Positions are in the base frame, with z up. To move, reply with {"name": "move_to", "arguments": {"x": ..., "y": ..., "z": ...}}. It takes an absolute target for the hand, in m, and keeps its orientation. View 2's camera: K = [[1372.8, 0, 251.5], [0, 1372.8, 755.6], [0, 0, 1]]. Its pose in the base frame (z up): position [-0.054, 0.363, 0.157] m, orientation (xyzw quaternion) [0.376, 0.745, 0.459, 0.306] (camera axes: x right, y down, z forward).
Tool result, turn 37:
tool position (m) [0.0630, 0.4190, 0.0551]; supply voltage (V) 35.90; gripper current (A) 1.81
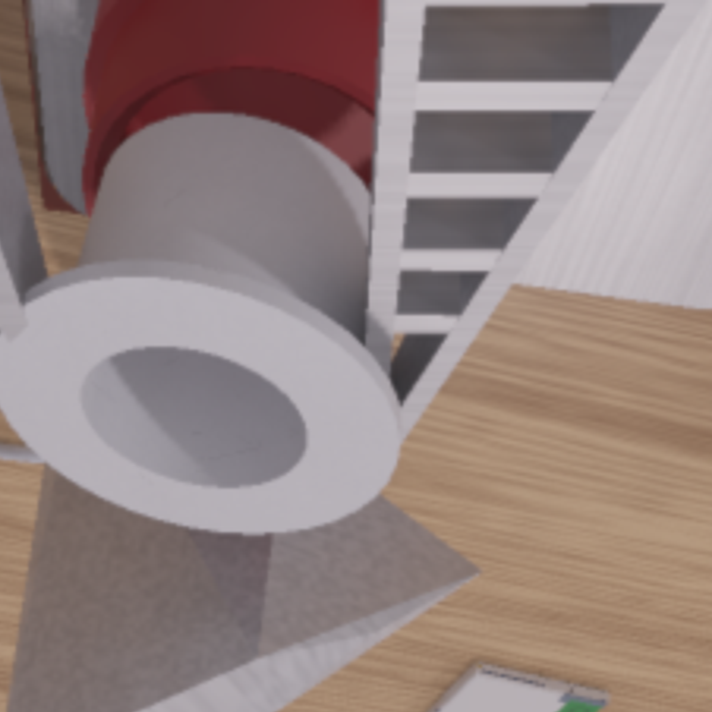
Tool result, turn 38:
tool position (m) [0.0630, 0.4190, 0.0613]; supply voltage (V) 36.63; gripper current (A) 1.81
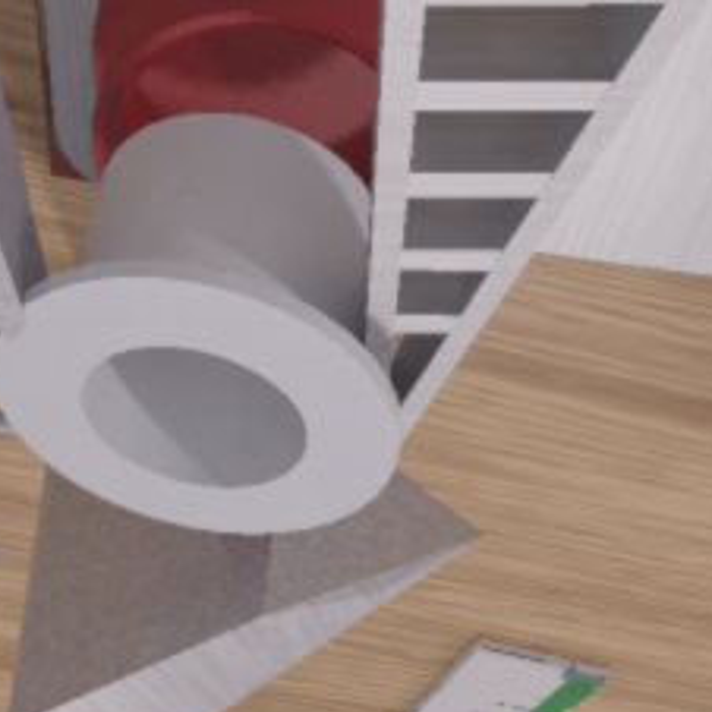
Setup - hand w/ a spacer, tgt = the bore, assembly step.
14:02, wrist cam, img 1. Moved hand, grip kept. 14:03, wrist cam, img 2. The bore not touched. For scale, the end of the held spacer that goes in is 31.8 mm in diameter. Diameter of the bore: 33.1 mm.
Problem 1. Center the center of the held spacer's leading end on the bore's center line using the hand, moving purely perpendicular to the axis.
{"name": "move_to", "arguments": {"x": 0.0621, "y": 0.4204, "z": 0.0613}}
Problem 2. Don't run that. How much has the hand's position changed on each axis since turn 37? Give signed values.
[0.0000, 0.0000, 0.0062]
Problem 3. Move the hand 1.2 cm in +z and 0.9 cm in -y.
{"name": "move_to", "arguments": {"x": 0.0630, "y": 0.4100, "z": 0.0733}}
